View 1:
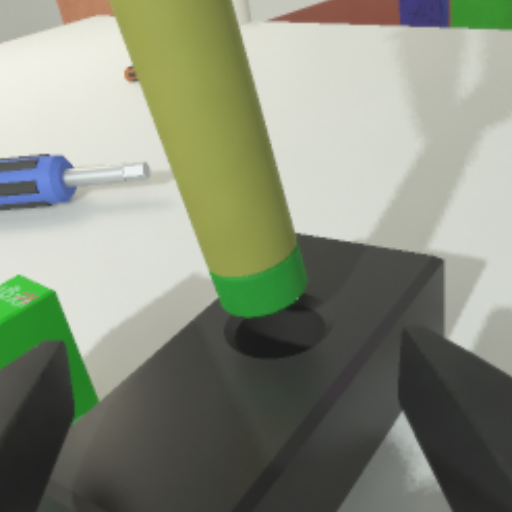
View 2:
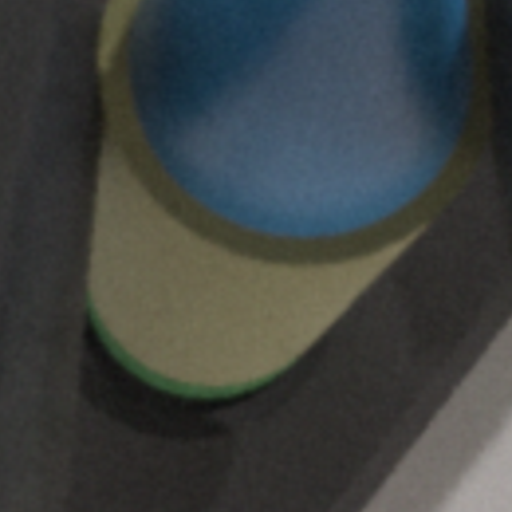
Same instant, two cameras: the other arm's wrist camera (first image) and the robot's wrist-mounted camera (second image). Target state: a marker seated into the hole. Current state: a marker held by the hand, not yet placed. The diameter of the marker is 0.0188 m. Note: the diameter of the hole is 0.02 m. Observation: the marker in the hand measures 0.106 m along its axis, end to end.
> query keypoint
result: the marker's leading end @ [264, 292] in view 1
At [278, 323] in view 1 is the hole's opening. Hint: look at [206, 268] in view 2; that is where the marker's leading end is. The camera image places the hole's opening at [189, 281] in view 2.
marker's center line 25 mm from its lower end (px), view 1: [230, 185]
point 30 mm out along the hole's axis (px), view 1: [255, 196]
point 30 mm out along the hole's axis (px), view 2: [167, 224]
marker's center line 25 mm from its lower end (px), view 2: [230, 217]
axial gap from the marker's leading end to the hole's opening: 8.2 mm
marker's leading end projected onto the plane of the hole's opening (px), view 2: [211, 282]
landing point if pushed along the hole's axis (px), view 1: [270, 324]
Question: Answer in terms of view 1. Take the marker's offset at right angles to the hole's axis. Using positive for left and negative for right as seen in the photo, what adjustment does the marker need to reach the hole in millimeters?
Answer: -1.7 mm
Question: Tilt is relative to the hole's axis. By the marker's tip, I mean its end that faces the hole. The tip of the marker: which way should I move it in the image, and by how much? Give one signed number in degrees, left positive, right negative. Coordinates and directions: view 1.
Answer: 6°
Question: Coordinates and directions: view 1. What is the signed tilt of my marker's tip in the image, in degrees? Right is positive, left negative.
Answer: 6°
